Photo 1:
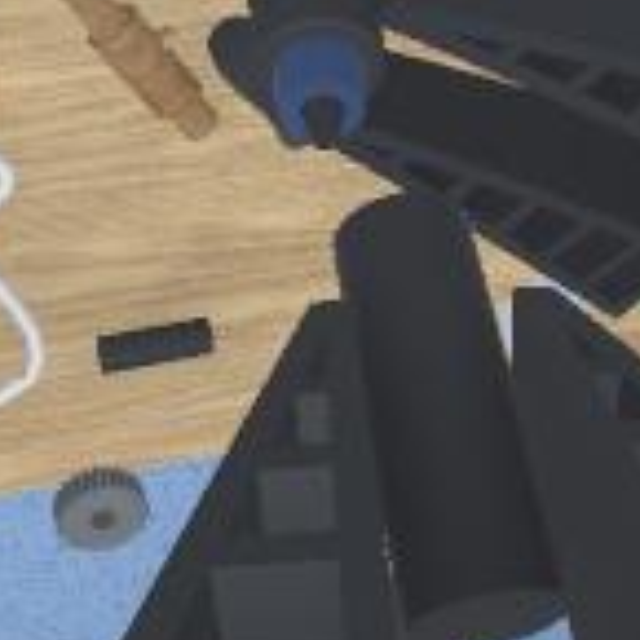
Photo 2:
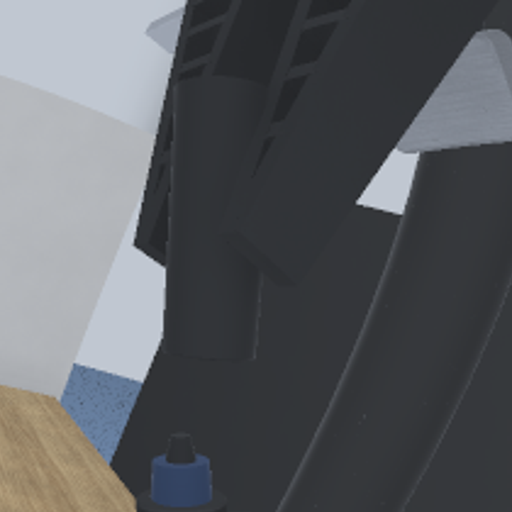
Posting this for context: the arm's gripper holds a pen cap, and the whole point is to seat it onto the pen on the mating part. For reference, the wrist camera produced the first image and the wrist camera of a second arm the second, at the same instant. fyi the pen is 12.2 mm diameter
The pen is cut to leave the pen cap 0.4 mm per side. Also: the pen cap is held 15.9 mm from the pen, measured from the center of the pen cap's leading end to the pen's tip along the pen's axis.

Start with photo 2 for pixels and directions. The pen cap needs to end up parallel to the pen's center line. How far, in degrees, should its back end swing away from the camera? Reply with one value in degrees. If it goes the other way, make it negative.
1
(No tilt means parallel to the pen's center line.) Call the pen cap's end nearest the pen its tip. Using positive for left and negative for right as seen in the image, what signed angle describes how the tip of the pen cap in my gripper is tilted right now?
5°
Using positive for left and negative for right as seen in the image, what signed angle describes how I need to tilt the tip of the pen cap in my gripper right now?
-5°
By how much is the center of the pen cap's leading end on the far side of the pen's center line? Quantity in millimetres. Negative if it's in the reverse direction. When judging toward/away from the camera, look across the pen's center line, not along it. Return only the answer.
-6
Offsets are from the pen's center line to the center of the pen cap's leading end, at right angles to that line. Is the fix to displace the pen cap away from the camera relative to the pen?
Yes
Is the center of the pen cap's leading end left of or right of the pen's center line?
Right
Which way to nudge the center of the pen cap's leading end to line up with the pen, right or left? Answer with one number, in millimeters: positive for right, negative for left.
-5
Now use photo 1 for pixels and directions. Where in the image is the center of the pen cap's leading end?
(401, 236)
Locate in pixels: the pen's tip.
(324, 140)
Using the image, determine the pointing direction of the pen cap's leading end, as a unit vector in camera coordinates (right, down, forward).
[-0.15, -0.85, 0.51]
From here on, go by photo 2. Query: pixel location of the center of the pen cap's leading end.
(208, 354)
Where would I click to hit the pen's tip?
(180, 435)
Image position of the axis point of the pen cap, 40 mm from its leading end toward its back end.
(221, 132)
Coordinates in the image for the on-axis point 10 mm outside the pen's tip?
(179, 383)
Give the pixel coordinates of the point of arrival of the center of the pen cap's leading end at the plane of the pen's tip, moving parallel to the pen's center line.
(209, 442)
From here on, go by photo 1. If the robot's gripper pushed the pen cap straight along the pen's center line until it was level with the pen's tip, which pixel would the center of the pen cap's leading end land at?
(387, 135)
